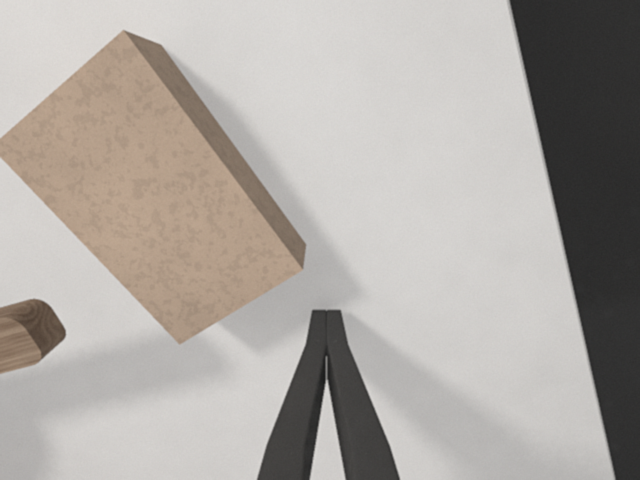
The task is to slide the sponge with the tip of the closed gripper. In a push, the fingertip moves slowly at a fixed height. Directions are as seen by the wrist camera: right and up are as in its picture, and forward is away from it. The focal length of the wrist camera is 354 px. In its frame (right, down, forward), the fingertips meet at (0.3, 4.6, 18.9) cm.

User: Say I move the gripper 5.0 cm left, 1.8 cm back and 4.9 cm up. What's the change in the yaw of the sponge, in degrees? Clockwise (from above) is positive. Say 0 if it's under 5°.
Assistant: 0
